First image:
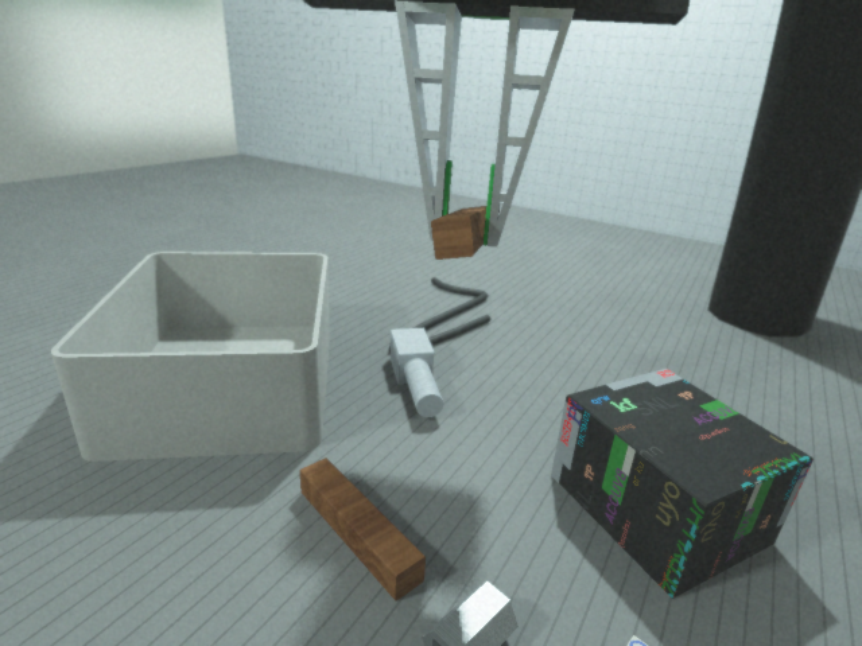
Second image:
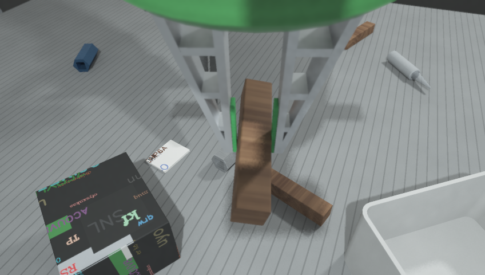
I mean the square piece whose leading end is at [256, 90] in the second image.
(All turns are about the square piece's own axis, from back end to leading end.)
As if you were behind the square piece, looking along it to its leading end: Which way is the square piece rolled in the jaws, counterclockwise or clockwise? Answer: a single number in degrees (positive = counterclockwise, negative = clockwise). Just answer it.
-11
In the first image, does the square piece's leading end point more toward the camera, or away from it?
toward
